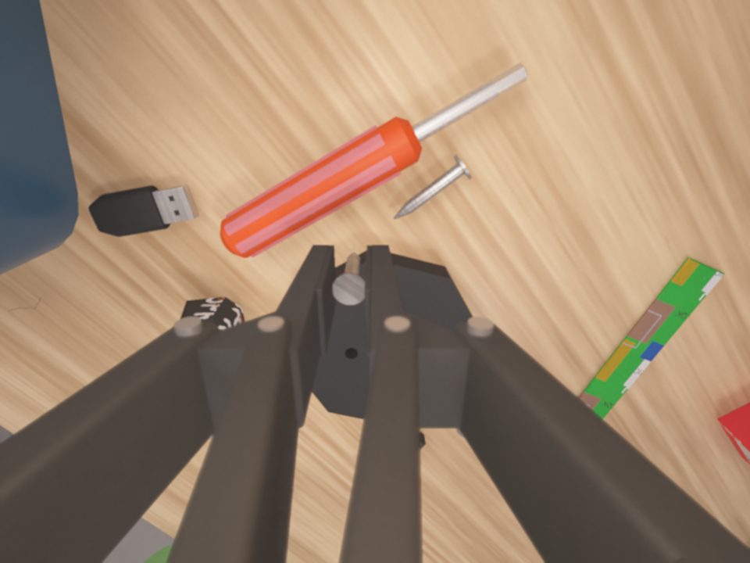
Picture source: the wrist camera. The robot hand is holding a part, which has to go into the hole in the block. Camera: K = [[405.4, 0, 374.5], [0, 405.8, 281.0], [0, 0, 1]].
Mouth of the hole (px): (351, 353)
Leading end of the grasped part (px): (354, 252)
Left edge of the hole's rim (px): (344, 352)
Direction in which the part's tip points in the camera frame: [0.00, -0.41, 0.91]
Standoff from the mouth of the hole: 1.8 mm
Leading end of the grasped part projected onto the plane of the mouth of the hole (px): (354, 251)
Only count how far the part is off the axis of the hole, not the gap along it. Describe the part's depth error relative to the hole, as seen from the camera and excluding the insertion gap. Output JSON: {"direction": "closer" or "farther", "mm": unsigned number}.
{"direction": "closer", "mm": 44.4}
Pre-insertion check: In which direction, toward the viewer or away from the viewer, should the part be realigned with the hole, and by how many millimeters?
Away from the viewer, 44.4 mm
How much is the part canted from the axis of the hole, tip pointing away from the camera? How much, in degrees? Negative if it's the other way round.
0
